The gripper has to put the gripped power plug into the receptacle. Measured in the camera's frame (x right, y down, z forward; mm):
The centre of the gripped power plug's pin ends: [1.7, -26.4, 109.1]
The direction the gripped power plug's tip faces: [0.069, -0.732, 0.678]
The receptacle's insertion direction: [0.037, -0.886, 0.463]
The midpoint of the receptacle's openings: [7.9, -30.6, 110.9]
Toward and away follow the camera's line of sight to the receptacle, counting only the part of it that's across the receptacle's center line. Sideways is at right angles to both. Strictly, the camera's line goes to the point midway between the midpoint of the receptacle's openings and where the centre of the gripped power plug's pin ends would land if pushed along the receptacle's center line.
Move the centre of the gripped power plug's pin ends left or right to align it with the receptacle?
right

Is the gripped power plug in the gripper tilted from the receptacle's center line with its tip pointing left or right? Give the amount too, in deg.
2 degrees right

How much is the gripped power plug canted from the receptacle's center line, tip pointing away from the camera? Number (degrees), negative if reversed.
15
